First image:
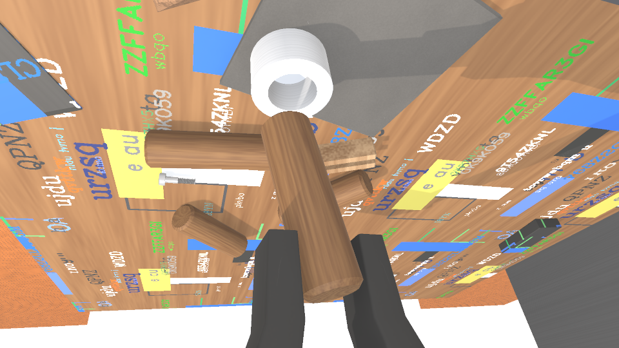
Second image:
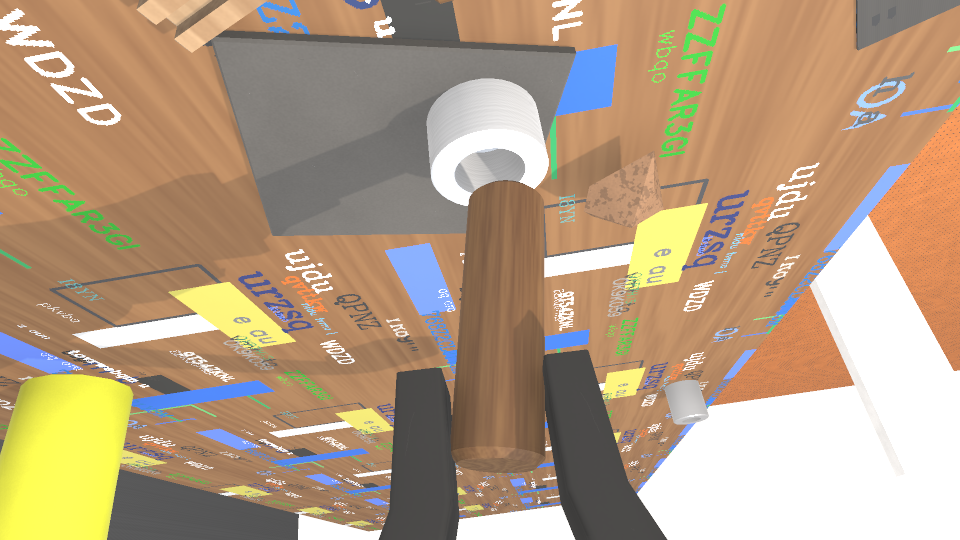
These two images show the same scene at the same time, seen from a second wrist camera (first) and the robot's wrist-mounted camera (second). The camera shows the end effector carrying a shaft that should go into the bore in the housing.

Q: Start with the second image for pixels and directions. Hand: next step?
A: Tilt the shaft's back end 9° right, pivoting on its tip. Shift the shaft 3.2 mm left and 4.7 mm away from the camera. Then push it straight in.
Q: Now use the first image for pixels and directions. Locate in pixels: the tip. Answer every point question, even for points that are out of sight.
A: (284, 125)
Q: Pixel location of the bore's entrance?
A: (292, 93)
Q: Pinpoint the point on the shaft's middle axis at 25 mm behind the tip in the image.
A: (300, 178)
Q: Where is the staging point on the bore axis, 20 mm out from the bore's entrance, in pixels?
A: (297, 130)
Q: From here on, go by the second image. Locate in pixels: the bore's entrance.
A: (490, 172)
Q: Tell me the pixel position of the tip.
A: (506, 199)
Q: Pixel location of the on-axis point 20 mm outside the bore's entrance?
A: (498, 231)
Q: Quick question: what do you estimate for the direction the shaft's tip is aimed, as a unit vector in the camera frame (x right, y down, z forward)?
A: [0.05, -0.87, 0.49]
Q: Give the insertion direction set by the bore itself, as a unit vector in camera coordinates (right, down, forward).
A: [-0.11, -0.86, 0.49]
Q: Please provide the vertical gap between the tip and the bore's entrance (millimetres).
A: 13.7 mm
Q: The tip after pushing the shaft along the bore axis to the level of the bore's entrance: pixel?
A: (499, 159)
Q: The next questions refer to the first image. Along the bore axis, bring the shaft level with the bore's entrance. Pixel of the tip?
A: (282, 100)
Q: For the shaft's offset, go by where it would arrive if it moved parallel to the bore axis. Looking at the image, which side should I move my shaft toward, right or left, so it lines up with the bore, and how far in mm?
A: Right, 4.5 mm
